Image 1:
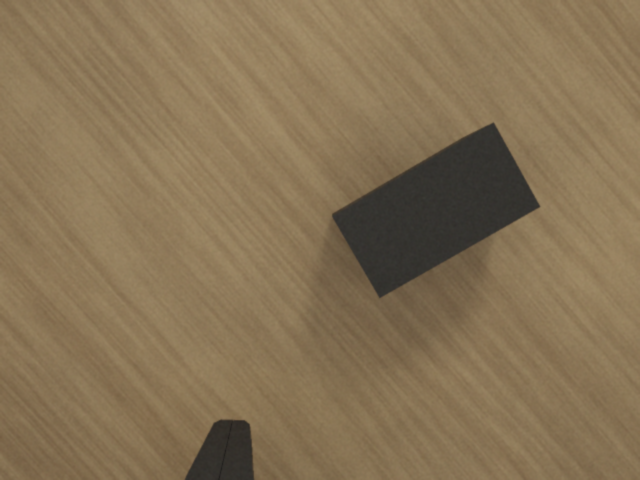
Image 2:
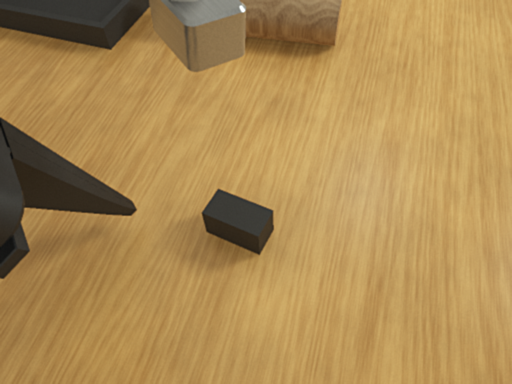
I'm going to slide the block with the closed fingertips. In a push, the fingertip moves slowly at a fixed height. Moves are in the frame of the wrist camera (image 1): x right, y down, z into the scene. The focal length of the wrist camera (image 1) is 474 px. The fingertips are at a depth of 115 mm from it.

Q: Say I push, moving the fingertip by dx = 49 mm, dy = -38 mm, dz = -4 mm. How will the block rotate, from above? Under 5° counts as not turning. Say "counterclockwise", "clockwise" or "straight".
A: straight

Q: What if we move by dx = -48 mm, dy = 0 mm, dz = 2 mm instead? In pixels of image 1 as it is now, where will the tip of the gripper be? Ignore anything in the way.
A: (39, 422)

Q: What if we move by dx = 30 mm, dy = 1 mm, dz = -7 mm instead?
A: (359, 442)

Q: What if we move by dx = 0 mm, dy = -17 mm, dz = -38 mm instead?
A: (191, 410)
